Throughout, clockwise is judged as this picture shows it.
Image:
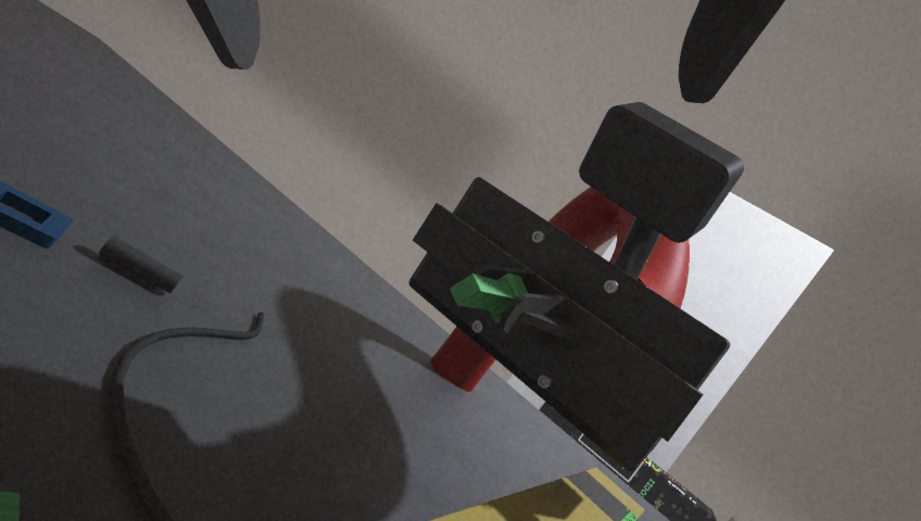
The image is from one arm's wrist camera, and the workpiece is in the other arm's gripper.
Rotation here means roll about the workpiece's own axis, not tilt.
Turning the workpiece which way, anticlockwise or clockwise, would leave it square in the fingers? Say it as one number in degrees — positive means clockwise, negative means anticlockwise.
-26
